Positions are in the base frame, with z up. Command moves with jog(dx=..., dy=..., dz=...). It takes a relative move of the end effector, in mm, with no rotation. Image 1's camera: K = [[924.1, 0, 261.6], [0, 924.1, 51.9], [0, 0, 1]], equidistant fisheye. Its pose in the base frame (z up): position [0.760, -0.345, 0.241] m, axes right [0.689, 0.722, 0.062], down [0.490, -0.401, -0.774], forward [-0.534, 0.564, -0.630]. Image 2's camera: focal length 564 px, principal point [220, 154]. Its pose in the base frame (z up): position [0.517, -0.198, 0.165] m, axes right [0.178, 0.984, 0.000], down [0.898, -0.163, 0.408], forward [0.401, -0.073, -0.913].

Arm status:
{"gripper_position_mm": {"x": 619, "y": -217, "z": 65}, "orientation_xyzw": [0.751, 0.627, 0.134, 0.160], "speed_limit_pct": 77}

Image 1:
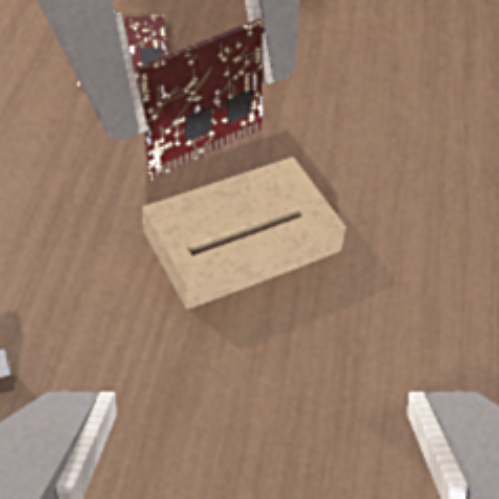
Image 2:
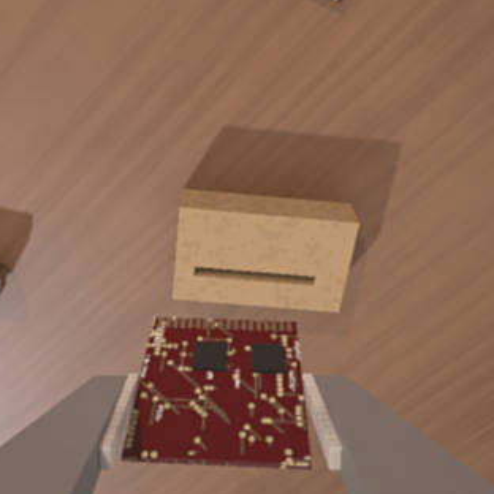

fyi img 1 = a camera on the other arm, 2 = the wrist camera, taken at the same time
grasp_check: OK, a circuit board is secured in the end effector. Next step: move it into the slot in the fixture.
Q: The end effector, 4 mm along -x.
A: jog(dx=-4, dy=0, dz=0)
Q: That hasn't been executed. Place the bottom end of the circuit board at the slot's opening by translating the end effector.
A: jog(dx=11, dy=8, dz=-33)
